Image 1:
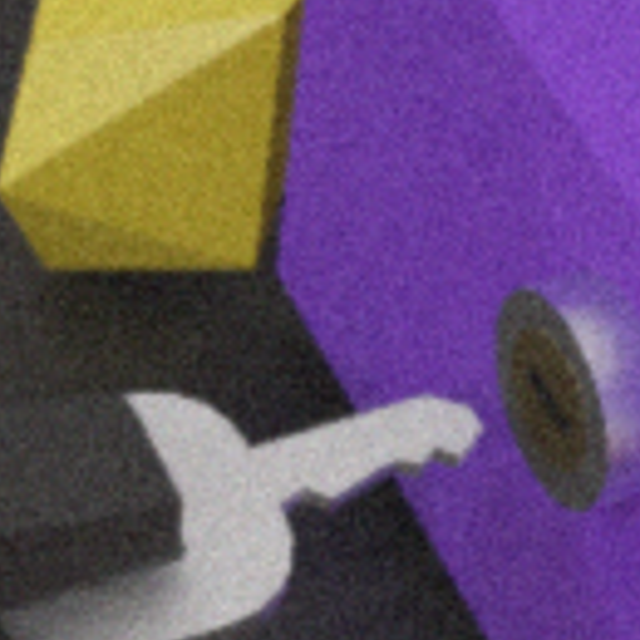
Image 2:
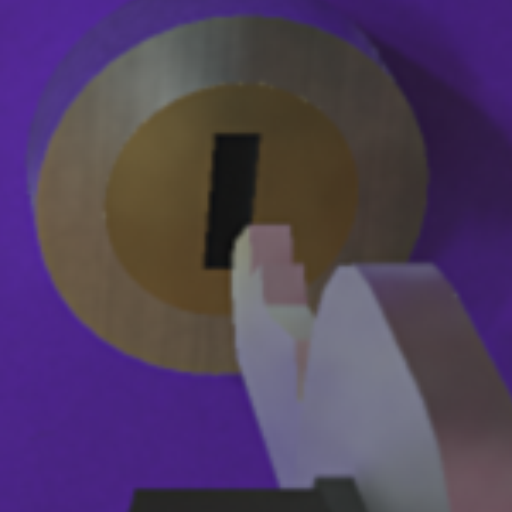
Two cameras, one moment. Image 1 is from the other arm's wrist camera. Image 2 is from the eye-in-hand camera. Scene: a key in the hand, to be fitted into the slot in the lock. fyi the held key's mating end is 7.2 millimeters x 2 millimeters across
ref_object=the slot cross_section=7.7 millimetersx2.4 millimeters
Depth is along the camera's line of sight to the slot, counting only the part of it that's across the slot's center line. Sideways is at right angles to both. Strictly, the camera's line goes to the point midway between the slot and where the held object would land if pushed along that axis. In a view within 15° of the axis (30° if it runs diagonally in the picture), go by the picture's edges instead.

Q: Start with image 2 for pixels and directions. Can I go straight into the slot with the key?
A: Yes. It's lined up and straight, so slide it straight in.
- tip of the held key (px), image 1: (473, 423)
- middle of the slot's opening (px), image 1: (548, 400)
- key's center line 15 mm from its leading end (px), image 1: (316, 472)
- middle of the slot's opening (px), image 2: (231, 202)
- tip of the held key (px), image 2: (253, 263)
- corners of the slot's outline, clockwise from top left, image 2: (213, 133), (260, 133), (248, 268), (202, 268)
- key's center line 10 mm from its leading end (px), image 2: (288, 357)
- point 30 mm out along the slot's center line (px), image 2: (343, 501)
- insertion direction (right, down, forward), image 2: [-0.01, -0.47, 0.88]
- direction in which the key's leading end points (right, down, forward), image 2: [-0.01, -0.47, 0.88]
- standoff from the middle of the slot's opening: 7 mm
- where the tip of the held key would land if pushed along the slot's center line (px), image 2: (230, 201)
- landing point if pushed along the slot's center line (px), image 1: (549, 400)
